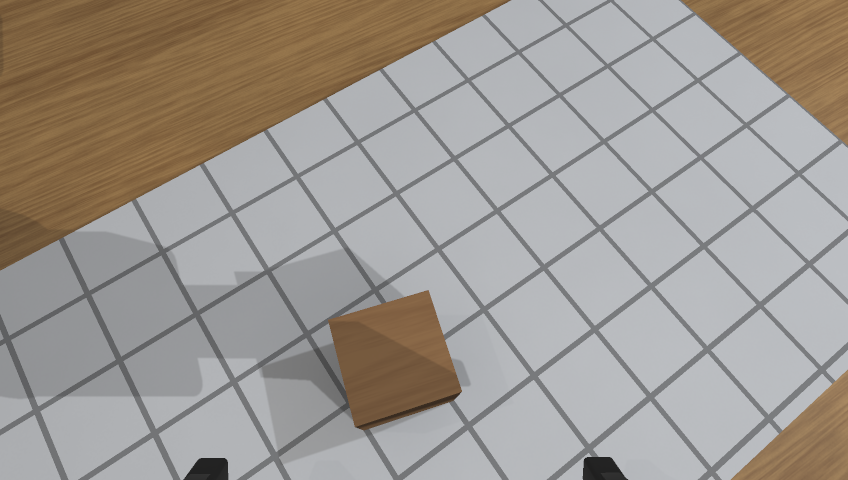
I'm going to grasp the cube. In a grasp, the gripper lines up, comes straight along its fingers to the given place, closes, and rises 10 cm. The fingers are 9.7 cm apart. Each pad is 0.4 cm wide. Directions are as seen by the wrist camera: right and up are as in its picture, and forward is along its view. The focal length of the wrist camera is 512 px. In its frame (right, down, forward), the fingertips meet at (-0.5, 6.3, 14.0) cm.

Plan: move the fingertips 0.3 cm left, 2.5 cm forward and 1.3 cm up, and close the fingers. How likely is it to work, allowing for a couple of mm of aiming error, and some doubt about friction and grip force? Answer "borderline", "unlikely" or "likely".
likely
